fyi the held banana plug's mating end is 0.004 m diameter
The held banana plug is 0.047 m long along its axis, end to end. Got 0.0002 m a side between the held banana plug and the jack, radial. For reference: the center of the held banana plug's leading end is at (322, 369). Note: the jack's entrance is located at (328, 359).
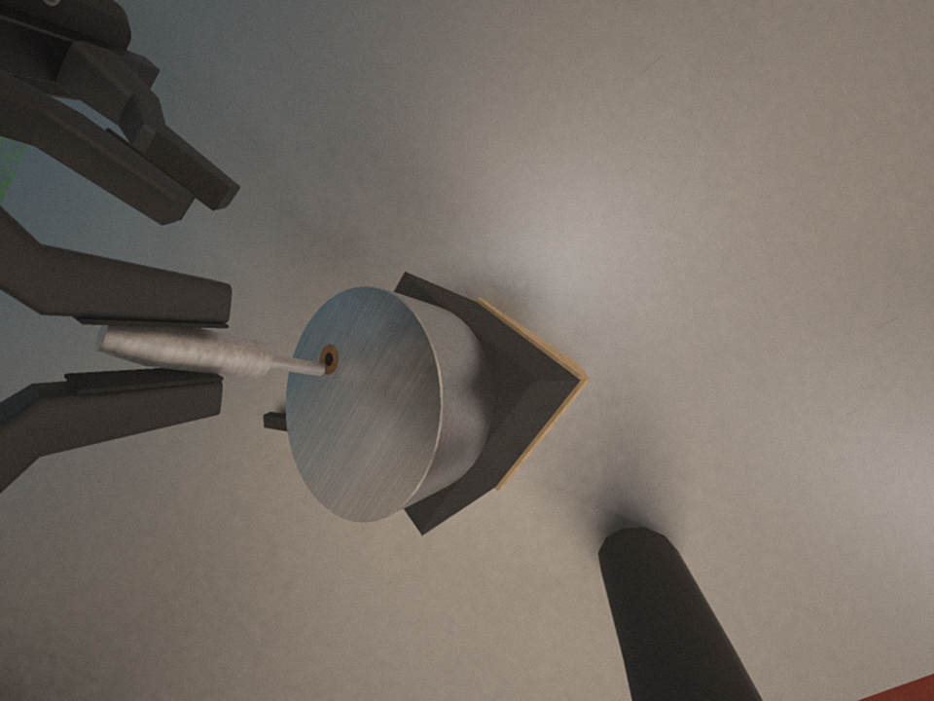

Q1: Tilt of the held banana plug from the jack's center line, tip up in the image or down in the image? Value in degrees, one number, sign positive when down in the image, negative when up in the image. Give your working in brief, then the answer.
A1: Tip at (322, 369)
30 mm back along its center line: (208, 351)
If it were straight, that would be at (205, 366)
The difference has a component of 15.0 px up in the image
At about 4.3 px/mm, that's 15.0 / 4.3 = 3.5 mm
Its back end leans asin(3.5 / 30) = 7° that way, so its tip points down in the image
Answer: +7
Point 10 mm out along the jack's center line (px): (298, 357)
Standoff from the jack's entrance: 1.5 mm
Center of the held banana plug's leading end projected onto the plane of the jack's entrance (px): (326, 369)
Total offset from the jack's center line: 3.4 mm
